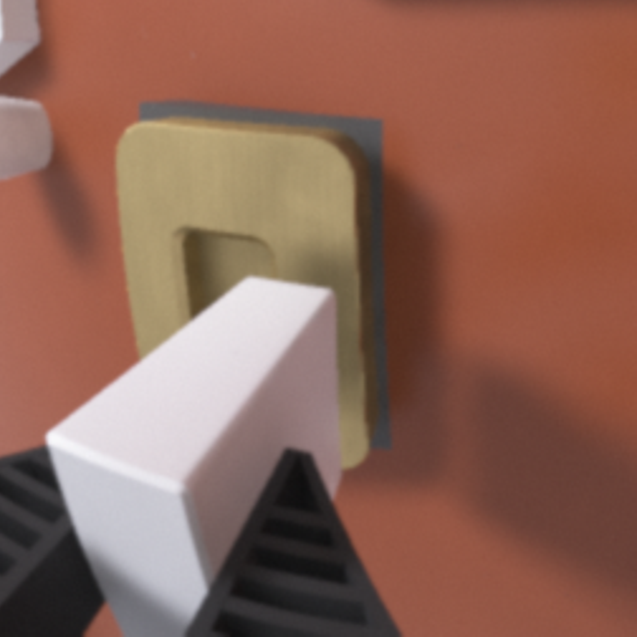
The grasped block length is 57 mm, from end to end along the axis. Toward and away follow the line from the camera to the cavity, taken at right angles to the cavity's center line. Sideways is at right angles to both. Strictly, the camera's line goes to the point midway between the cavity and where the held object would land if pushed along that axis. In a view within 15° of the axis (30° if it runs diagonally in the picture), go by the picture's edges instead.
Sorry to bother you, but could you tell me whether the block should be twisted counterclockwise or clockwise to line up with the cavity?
Counterclockwise

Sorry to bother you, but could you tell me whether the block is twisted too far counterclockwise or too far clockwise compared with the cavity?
Clockwise

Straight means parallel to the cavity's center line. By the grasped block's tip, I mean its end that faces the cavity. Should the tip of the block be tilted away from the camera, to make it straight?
No

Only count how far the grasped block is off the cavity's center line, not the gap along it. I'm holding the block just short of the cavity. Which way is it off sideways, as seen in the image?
Right.

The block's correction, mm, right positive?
-15 mm

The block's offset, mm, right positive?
15 mm
